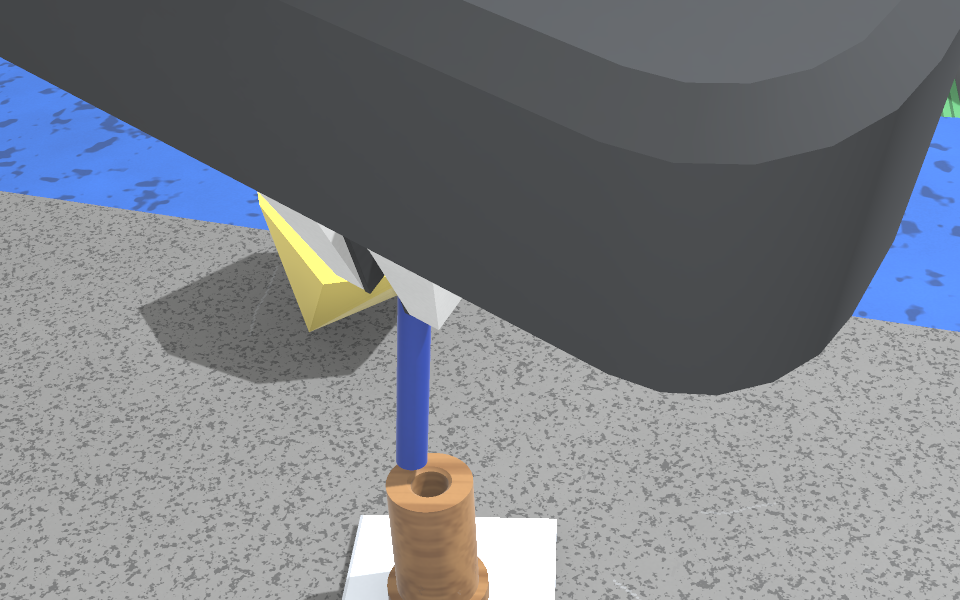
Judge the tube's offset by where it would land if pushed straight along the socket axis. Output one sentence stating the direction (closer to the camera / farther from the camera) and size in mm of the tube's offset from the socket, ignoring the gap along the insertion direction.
The tube is 2.9 mm farther from the camera.
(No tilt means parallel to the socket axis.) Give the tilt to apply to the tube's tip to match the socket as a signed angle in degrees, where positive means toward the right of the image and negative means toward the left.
+5.0°
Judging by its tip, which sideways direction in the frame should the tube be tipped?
Right
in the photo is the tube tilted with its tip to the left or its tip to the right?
left
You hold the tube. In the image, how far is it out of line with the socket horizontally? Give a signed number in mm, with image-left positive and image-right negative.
+3.1 mm
